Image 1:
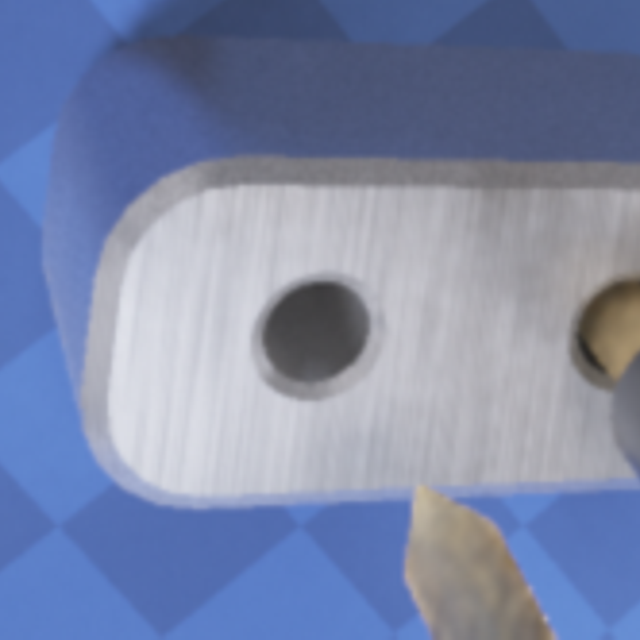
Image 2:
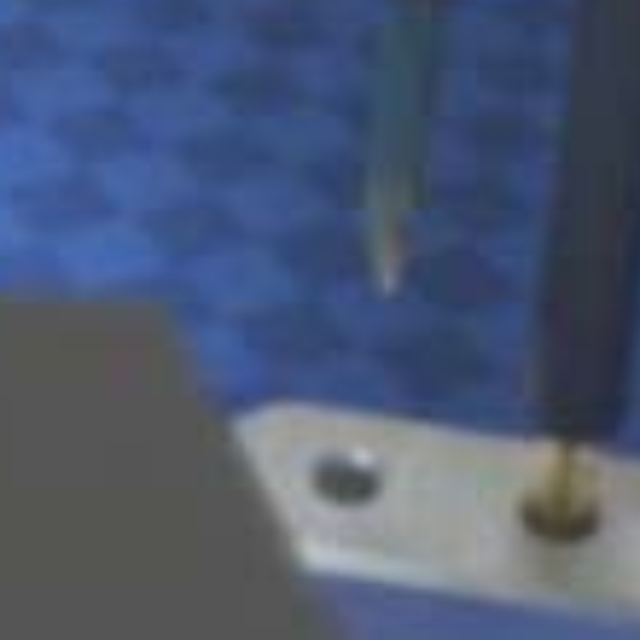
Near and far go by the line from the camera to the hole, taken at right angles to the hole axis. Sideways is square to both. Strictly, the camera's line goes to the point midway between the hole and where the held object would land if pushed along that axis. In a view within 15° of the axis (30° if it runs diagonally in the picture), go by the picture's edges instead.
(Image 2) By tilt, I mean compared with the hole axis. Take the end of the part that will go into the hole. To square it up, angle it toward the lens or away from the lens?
Toward the lens
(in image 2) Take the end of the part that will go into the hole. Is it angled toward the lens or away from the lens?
Away from the lens
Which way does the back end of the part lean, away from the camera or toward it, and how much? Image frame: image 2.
Toward the camera, 2 degrees.
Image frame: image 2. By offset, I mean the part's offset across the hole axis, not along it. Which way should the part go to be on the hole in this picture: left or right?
left
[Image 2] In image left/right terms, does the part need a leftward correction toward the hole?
Yes
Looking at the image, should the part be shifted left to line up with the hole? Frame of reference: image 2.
Yes
